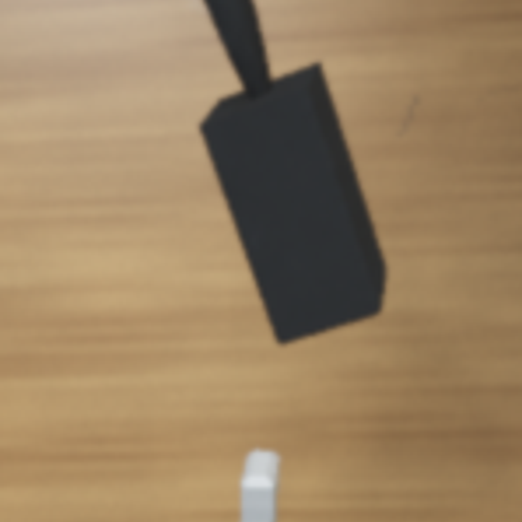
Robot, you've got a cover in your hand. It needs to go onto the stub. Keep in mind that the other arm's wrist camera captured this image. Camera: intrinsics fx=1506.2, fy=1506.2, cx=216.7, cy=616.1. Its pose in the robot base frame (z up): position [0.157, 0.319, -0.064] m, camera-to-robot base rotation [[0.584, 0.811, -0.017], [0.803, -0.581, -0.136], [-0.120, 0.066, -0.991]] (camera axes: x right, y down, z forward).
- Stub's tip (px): [260, 463]
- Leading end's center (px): [334, 308]
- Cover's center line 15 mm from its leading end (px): [281, 151]
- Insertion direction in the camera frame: [-0.01, 0.87, 0.49]
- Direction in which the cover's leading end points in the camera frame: [0.35, 0.84, 0.41]

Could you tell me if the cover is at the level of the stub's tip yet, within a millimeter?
No
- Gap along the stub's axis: 9 mm
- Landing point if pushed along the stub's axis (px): [330, 399]
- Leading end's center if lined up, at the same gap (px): [263, 365]

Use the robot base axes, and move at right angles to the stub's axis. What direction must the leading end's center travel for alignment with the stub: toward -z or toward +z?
+z

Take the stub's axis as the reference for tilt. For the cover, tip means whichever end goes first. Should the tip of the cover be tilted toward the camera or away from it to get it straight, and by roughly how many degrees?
Away from the camera, 3°

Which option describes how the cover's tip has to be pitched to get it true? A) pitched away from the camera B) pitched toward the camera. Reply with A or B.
A

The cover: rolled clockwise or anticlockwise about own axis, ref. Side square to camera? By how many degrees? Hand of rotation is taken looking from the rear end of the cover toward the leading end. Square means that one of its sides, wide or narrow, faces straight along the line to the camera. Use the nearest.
9° clockwise

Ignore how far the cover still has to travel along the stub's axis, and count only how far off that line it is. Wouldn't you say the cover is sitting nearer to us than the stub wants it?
No

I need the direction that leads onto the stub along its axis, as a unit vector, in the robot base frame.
[0.69, -0.58, -0.43]

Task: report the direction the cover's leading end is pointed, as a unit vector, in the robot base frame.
[0.88, -0.27, -0.39]

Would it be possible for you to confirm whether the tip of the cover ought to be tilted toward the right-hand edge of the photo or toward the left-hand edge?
It ought to be tilted toward the left-hand edge.

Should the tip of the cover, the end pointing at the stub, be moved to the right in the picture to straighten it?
No
